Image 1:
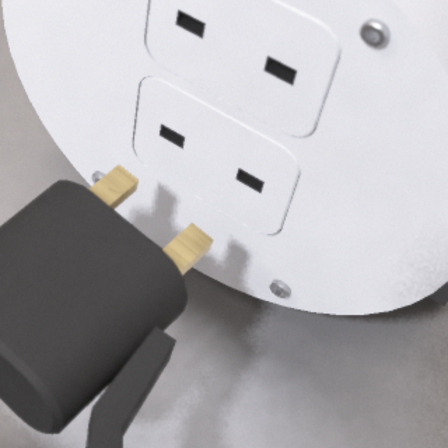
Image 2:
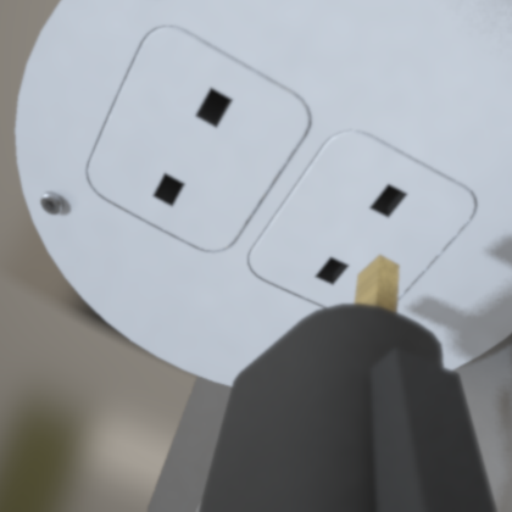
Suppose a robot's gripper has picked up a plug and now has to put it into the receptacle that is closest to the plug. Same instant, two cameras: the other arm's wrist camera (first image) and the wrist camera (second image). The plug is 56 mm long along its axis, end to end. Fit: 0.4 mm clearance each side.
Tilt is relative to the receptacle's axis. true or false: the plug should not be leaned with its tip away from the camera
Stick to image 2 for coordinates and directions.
false

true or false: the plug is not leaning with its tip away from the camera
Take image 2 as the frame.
true

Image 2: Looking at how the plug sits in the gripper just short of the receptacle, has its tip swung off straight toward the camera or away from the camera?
Its tip has swung 4° toward the camera.

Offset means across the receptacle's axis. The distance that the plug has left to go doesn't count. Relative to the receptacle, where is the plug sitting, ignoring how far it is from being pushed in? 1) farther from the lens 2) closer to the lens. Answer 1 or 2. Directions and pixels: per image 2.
2

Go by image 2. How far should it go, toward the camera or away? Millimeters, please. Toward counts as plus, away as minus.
-2.2 mm

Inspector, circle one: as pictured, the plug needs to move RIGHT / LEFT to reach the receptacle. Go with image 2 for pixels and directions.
Right

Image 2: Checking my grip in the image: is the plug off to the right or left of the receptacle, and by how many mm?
Left, 3.3 mm

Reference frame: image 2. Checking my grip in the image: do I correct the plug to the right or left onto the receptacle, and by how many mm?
Right, 3.3 mm

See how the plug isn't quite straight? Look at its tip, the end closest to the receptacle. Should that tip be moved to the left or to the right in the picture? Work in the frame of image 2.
Left

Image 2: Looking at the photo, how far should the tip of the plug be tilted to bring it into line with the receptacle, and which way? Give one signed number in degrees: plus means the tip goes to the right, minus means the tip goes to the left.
-6°

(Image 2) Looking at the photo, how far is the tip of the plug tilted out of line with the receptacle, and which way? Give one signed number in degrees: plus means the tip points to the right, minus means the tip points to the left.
6°

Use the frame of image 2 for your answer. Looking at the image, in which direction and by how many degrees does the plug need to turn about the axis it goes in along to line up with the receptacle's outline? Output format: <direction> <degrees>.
counterclockwise 3
